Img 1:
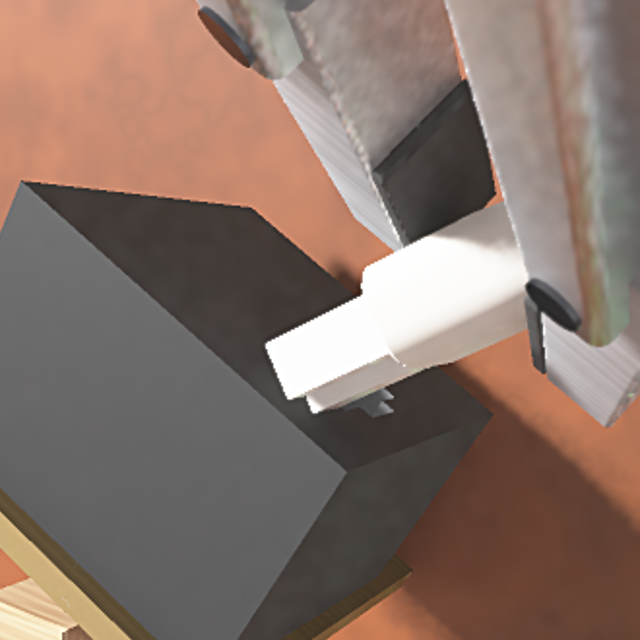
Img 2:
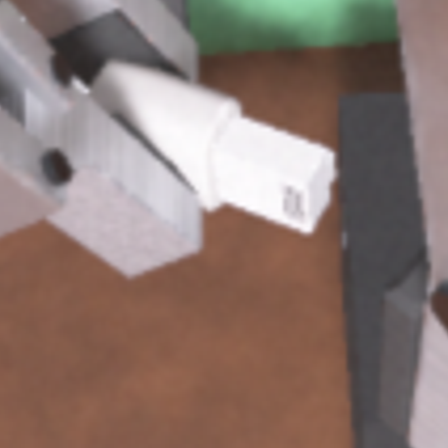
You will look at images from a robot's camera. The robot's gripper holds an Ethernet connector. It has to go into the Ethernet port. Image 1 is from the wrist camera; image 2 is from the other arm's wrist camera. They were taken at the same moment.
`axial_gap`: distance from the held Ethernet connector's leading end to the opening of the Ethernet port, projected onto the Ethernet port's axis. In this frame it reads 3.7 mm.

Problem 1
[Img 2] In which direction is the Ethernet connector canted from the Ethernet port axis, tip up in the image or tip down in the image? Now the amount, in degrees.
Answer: down, 22.4°
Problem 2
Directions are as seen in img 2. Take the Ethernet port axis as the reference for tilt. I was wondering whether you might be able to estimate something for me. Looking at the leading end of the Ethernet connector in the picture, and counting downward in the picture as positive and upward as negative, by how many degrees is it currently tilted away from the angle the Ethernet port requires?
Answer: +22.4°
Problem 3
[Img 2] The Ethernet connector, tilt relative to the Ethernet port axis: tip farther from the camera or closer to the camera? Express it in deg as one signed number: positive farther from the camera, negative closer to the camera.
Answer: -19.8
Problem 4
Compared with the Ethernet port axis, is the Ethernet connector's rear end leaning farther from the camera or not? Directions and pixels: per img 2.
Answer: yes
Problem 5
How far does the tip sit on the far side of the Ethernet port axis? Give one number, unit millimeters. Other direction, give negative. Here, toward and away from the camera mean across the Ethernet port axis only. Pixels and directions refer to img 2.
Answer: -9.7
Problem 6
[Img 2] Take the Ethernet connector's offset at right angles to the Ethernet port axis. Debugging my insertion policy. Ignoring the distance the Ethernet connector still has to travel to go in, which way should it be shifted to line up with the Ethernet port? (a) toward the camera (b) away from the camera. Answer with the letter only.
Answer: b
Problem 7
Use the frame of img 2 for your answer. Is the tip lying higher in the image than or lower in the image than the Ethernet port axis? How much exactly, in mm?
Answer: higher, 5.5 mm
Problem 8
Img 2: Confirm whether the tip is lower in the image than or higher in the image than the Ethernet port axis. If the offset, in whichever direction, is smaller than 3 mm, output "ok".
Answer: higher
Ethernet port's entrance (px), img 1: (352, 387)
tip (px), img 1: (306, 368)
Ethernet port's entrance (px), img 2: (343, 228)
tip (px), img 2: (318, 191)
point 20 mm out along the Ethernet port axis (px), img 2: (208, 235)
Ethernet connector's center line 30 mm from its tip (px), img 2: (134, 122)
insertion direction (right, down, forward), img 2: [1.00, -0.06, 0.03]
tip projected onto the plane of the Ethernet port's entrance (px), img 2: (344, 190)
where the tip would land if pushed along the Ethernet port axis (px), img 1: (292, 391)
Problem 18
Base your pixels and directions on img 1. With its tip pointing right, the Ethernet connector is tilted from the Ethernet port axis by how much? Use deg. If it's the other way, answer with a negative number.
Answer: -27.3
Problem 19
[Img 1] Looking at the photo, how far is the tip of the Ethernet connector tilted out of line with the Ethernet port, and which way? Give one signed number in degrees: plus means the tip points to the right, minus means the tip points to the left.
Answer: -27.3°
